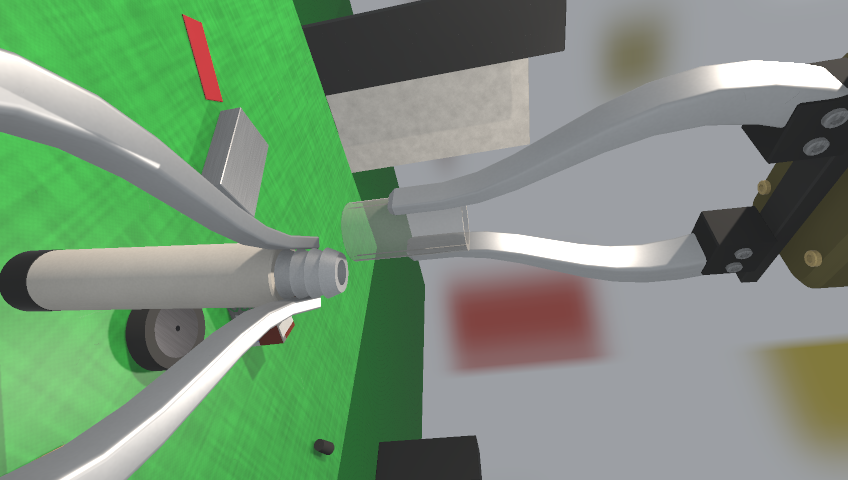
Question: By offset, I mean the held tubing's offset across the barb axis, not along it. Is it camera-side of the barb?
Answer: No.
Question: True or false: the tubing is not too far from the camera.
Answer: False
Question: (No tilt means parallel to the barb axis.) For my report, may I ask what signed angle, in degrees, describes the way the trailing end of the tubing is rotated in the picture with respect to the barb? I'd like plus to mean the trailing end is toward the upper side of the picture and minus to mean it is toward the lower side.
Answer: +4°
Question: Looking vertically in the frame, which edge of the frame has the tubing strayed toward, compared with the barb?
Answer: The top edge
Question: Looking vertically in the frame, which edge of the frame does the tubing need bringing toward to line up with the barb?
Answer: The bottom edge
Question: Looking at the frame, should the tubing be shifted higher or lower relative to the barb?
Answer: Lower
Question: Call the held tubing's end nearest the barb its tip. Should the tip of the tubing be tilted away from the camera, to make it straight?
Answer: No
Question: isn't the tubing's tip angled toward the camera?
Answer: no
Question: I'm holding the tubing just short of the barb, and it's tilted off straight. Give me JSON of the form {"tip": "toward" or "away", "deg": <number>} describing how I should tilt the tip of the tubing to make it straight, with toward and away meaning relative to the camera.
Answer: {"tip": "toward", "deg": 4}
